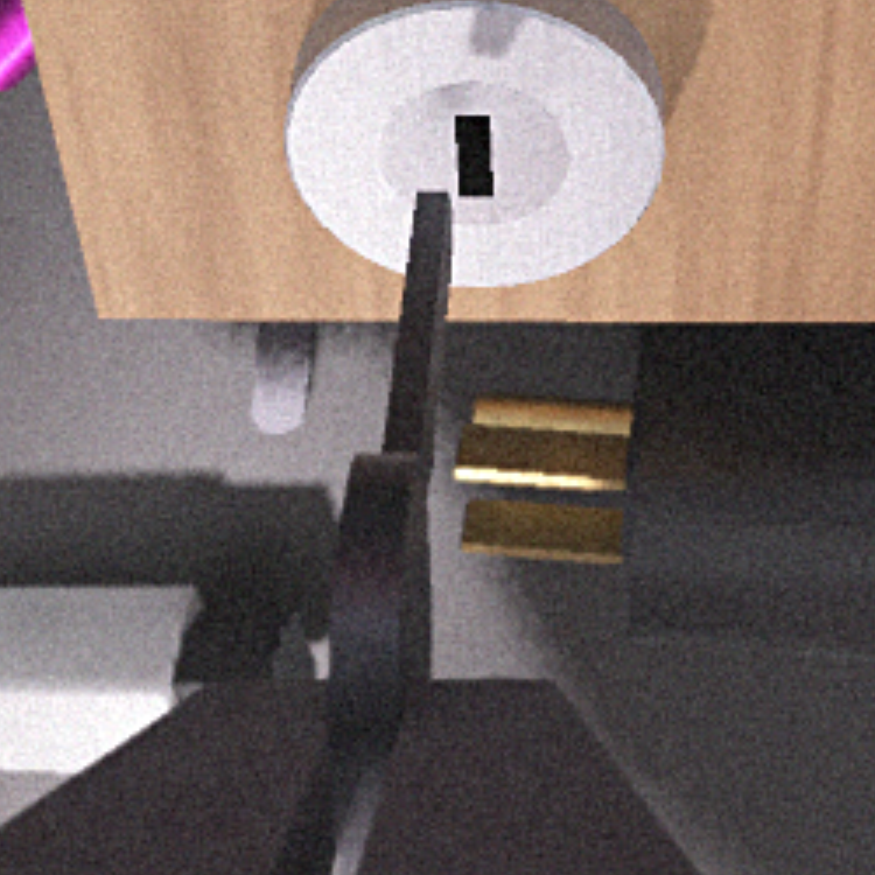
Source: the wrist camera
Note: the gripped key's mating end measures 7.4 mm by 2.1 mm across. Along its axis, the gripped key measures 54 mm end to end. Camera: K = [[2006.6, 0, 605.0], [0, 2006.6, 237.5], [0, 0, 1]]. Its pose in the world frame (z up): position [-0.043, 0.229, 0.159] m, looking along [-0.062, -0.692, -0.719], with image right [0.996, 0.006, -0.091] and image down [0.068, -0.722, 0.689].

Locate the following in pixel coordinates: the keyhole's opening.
[474, 156]
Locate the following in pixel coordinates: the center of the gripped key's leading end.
[437, 216]
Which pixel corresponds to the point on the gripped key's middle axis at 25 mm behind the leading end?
[411, 438]
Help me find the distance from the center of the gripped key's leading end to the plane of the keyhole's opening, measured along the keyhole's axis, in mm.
5.8 mm
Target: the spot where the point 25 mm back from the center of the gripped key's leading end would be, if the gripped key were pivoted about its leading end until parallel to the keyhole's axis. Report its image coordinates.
[411, 504]
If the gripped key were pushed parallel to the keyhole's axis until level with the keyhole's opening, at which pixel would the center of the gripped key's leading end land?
[442, 159]
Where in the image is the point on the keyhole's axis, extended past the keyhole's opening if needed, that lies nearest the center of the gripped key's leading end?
[470, 213]
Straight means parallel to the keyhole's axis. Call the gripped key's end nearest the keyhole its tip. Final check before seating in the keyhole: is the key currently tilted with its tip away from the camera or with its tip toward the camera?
It is tilted with its tip 12° away from the camera.
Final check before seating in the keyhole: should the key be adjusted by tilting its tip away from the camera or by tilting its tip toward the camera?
It should be adjusted by tilting its tip 12° toward the camera.
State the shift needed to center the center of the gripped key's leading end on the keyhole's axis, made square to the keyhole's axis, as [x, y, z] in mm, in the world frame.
[2.3, 0.3, -0.2]
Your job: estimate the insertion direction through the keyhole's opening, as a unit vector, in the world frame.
[-0.09, 0.00, -1.00]
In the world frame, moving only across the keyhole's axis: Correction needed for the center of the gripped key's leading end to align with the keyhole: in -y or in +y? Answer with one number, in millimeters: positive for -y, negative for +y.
-0.3
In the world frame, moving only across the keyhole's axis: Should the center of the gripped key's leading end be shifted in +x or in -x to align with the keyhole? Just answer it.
+x
